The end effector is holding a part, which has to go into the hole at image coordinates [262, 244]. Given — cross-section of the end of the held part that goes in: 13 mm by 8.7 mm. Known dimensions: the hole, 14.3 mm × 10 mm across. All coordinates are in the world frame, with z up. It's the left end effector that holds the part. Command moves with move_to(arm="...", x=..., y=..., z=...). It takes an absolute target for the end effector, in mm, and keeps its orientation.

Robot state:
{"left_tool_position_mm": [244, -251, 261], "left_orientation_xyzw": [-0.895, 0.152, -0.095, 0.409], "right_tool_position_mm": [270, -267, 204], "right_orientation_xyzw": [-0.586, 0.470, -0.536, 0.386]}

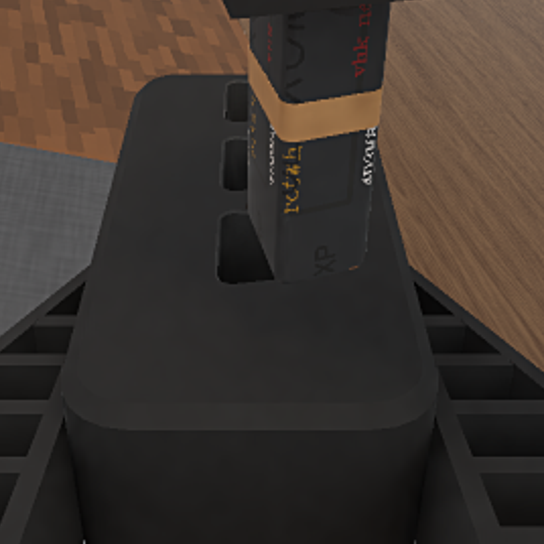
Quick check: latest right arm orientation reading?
[-0.586, 0.470, -0.536, 0.386]
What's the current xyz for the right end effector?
[270, -267, 204]
